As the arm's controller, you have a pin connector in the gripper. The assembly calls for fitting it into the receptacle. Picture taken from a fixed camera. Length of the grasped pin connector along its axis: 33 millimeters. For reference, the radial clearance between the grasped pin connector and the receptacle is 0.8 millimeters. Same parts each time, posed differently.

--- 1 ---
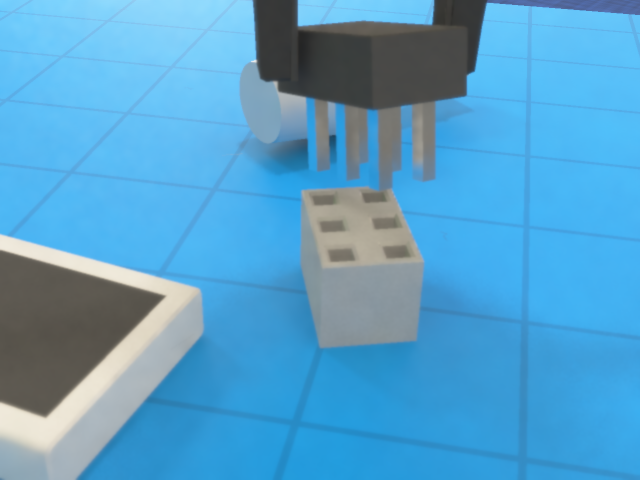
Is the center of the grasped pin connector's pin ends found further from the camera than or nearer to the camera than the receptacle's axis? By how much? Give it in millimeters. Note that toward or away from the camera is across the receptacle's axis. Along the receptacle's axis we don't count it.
9.8 mm further

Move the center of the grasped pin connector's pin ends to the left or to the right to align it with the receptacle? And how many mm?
1.9 mm left
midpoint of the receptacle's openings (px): [359, 222]

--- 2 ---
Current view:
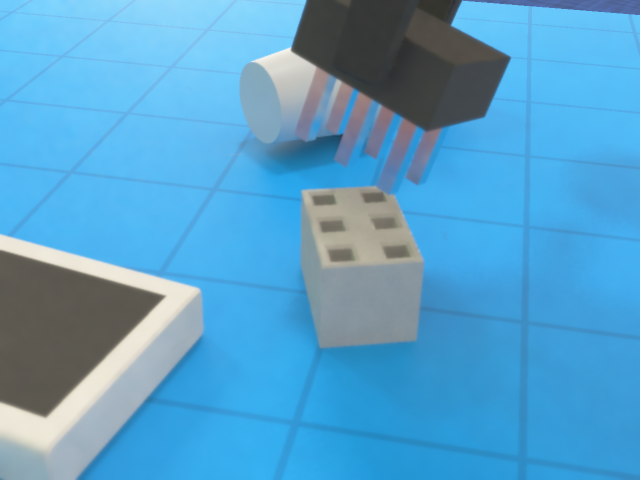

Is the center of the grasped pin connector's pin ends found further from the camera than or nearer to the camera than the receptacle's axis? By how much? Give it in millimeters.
8.6 mm further

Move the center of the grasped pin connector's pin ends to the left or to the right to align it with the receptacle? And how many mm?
0.5 mm right
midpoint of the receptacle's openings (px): [359, 222]

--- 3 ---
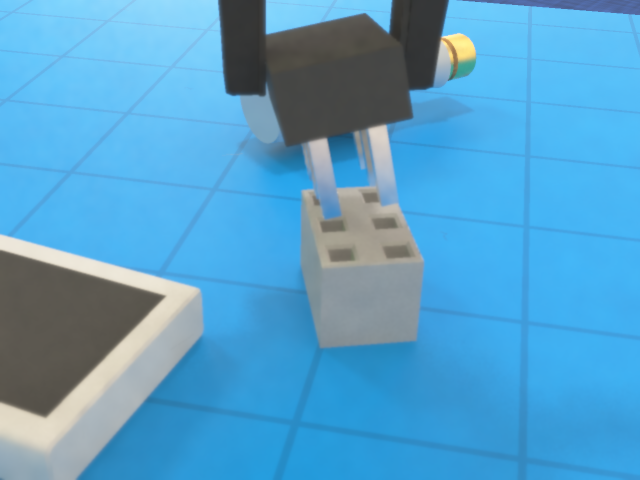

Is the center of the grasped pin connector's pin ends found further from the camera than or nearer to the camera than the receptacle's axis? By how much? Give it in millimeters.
1.5 mm nearer

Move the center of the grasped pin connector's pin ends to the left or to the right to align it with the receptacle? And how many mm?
2.2 mm right
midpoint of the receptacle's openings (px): [359, 222]
